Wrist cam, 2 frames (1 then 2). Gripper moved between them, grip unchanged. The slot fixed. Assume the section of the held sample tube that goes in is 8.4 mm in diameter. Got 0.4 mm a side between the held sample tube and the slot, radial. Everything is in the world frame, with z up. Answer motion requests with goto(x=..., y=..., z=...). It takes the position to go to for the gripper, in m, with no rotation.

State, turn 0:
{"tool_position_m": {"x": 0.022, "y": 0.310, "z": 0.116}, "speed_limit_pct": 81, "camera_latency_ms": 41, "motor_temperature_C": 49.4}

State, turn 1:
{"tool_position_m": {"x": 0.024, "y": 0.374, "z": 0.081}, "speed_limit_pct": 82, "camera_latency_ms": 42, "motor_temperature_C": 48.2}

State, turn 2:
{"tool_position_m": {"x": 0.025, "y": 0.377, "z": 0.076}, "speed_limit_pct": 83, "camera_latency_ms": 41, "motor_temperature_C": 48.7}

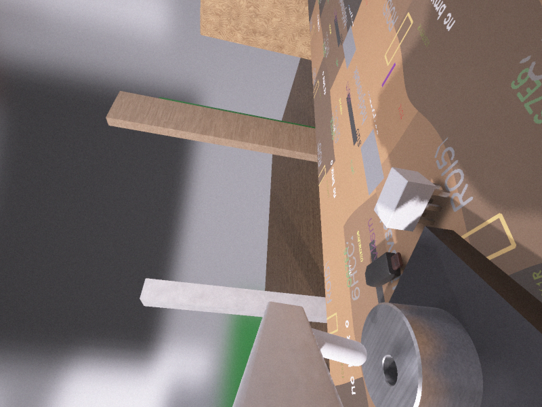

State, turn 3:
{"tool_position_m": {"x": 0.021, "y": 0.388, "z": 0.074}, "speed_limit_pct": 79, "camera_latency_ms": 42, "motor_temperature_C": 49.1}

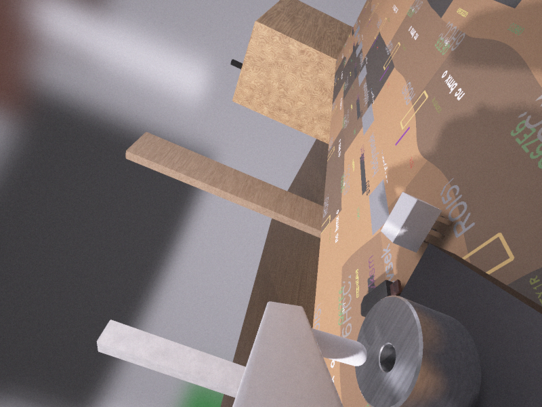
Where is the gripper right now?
{"x": 0.021, "y": 0.388, "z": 0.074}

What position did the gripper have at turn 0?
{"x": 0.022, "y": 0.310, "z": 0.116}

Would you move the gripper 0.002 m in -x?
goto(x=0.019, y=0.388, z=0.074)
